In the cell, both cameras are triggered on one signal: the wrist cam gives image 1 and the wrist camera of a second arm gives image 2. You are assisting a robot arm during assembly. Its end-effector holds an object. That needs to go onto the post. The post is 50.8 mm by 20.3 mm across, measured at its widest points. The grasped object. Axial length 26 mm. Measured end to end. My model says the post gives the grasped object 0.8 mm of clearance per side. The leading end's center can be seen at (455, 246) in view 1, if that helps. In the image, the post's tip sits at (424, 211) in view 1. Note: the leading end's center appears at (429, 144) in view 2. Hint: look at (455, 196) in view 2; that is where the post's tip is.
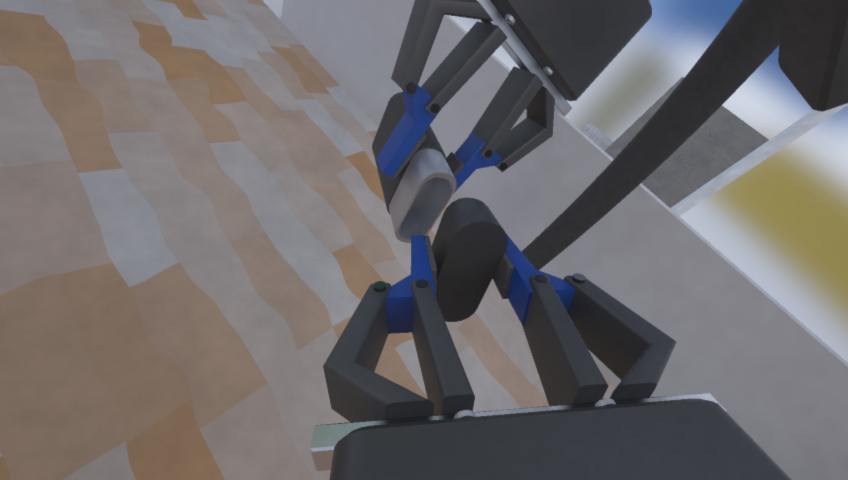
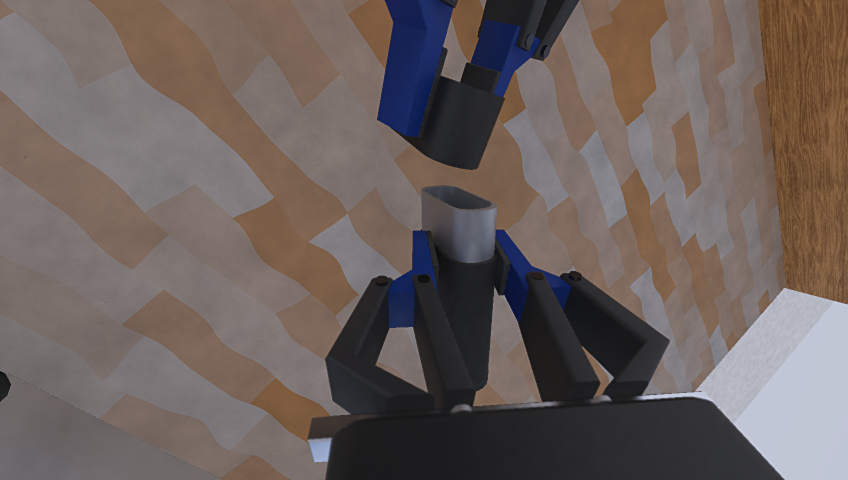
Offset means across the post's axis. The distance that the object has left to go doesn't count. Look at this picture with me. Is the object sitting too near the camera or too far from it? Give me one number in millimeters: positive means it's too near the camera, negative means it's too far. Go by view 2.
+4 mm

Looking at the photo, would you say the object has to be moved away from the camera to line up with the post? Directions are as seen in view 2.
Yes

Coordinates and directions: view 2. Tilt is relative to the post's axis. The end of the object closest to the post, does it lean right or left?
It leans left.

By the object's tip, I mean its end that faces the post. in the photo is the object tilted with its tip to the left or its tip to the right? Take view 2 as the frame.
left

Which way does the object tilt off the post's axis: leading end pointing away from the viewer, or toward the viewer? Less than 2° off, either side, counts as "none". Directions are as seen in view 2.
Away

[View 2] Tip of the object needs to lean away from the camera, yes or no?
No

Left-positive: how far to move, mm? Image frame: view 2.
-11 mm

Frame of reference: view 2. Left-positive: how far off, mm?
11 mm

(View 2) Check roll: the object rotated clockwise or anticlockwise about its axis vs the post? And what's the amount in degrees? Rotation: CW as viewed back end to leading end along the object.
Anticlockwise, 6.1°

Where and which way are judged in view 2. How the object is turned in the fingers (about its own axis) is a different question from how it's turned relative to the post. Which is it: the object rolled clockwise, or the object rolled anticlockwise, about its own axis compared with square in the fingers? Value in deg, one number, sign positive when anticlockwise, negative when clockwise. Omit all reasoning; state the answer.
-15.7
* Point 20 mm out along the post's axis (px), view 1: (433, 237)
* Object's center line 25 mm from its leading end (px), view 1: (465, 275)
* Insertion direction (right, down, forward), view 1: [-0.23, -0.72, 0.66]
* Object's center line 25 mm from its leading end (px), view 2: (449, 81)
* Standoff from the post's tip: 24 mm
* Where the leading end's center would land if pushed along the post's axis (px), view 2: (430, 198)
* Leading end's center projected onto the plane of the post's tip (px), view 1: (442, 216)
